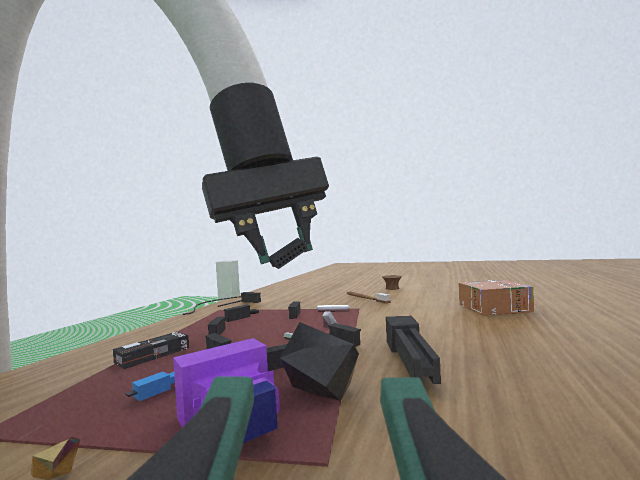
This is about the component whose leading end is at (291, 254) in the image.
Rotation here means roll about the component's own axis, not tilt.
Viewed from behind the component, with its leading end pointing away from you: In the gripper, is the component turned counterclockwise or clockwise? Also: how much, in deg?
19 degrees clockwise
